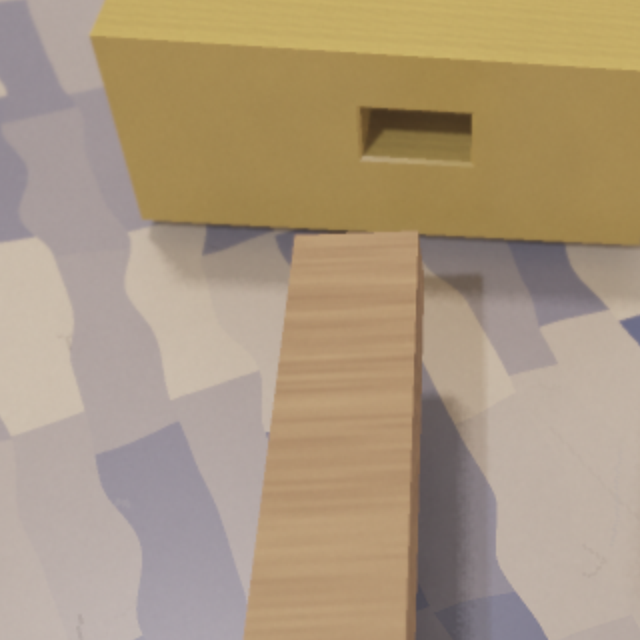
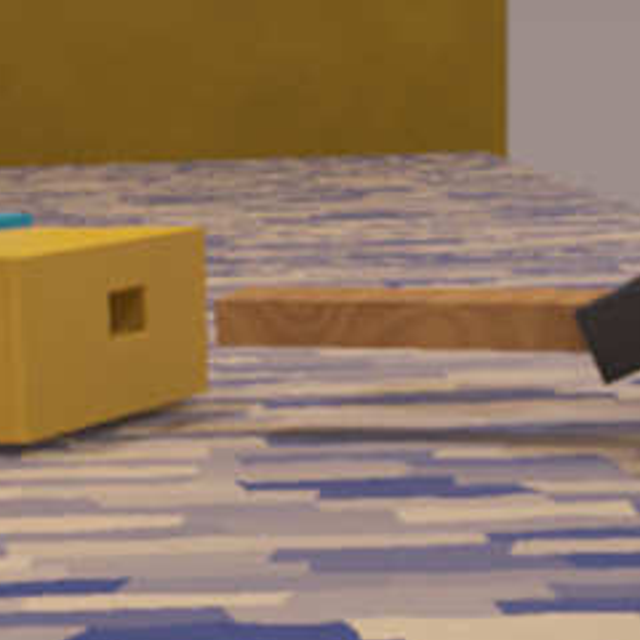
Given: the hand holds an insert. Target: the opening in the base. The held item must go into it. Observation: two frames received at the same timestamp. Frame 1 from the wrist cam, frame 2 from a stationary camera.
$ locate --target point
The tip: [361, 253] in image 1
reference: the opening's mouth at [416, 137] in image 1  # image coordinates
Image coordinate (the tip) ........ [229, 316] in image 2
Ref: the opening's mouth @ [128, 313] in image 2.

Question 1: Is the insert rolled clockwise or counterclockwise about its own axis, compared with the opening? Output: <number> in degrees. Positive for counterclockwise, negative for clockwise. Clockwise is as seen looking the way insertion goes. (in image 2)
4
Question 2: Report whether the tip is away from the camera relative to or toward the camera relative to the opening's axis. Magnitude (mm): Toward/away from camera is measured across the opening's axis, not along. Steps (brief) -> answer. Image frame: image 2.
Image 2: tip at [229, 316], opening at [128, 313]
Image 1: tip at [361, 253], opening at [416, 137]
Let g be the gap along the axis, d the offset away from image 2's camera, and s the offset downward in image 2
s ≈ 0.2 mm
In image 2 it looks 14.6 mm out along the axis: 0.89 g + 0.45 d = 14.6
In image 1 it looks -4.1 mm across the axis (right is positive): 1.0 d = -4.1
Solving: g = 18.5 mm, d = -4.1 mm
=> 4.1 mm toward
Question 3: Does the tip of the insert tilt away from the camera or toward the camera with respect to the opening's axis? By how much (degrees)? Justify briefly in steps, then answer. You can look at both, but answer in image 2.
If it were straight, the insert would be seen about 65° from end-on
It's seen about 68° from end-on
Its rear end leans 68 - 65 = 3° away from the camera, so its tip points toward the camera
=> 3° toward
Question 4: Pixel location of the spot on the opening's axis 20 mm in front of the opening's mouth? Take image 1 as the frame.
[401, 268]
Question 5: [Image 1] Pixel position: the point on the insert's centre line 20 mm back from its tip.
[349, 416]
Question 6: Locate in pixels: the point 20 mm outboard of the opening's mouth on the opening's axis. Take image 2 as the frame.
[251, 314]
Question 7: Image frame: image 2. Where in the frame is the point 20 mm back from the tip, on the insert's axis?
[360, 317]
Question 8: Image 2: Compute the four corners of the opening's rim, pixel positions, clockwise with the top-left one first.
[109, 293], [146, 286], [147, 332], [110, 340]
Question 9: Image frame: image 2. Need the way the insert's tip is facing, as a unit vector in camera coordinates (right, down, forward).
[-0.90, -0.06, 0.42]
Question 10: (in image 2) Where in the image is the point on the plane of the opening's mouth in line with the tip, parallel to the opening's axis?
[116, 314]
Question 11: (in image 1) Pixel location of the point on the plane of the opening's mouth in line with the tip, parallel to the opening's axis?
[379, 133]
